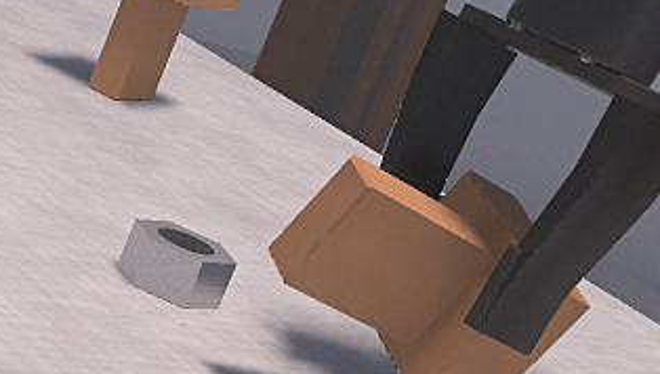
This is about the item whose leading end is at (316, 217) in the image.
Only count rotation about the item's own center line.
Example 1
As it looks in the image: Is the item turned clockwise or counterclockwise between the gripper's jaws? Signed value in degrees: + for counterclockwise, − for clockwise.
-18
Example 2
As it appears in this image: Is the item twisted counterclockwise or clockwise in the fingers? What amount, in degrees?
Clockwise, 18 degrees
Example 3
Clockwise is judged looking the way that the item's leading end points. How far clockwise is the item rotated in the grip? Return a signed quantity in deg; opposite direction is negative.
-18
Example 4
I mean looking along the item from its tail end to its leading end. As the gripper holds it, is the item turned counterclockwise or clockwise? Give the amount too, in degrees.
Counterclockwise, 18 degrees
